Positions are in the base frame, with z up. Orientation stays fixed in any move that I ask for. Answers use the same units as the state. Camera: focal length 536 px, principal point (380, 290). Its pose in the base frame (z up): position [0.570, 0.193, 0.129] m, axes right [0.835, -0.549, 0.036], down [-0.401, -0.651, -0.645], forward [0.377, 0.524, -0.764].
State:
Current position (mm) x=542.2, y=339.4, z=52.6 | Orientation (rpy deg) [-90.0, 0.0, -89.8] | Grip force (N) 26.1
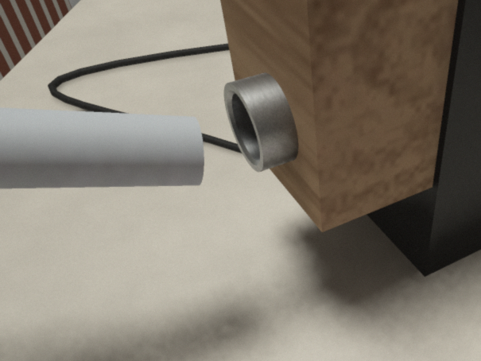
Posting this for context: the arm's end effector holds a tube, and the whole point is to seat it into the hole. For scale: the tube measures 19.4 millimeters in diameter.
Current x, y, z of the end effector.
x=542.2, y=339.4, z=52.6
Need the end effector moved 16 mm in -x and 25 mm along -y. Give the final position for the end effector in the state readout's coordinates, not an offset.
x=526.2, y=314.4, z=52.6
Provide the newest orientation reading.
[-90.0, 0.0, -89.8]
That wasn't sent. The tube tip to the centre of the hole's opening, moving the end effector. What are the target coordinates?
x=557.4, y=339.5, z=55.1
